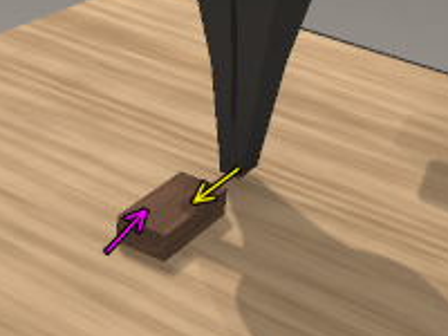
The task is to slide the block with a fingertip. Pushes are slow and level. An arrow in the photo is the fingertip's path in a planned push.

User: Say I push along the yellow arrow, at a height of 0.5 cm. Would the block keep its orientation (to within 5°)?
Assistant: Yes.
